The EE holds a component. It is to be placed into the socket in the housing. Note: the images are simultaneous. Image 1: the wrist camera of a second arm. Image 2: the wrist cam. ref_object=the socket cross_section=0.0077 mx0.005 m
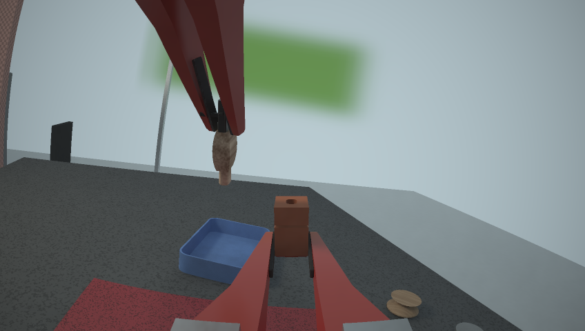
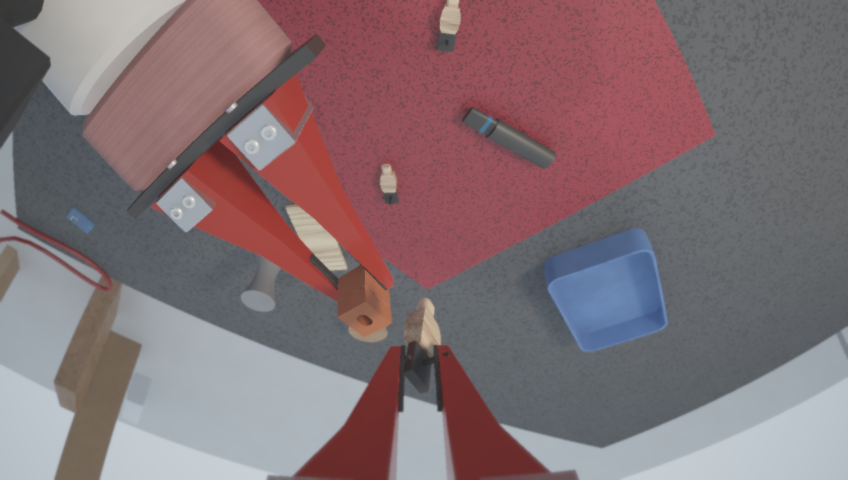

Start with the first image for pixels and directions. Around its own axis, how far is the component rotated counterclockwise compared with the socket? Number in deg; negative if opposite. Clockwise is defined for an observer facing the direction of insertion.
-5

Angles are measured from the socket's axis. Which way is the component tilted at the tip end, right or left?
Left

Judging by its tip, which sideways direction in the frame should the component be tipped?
Right

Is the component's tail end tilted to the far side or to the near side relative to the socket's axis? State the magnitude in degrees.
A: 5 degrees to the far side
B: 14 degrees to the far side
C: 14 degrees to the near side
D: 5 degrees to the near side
C

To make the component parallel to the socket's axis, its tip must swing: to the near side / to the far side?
Near side

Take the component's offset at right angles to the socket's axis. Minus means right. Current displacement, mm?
29.6 mm

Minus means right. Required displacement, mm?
-29.6 mm

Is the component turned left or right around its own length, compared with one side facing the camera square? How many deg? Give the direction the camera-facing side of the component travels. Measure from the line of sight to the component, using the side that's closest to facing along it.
Hard to tell from this view: somewhere between 33 degrees left and 3 degrees left. I'd look again from closer, or from another side.

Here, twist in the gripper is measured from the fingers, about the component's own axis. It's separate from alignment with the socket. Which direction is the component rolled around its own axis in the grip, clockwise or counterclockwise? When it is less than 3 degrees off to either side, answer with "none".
Counterclockwise
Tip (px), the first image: (225, 182)
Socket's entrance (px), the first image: (291, 201)
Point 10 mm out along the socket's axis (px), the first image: (291, 179)
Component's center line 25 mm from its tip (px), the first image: (225, 128)
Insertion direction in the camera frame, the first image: [0.00, 0.98, 0.19]
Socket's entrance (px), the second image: (364, 320)
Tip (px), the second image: (426, 304)
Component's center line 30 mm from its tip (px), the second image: (418, 363)
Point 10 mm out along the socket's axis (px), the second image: (365, 339)
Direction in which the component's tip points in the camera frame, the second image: [0.09, -0.54, 0.84]
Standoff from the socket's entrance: 0.0090 m
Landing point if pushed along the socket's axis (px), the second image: (423, 287)
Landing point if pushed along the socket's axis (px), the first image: (226, 201)

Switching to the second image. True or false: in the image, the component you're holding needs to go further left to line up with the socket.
True

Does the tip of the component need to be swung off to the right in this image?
No.
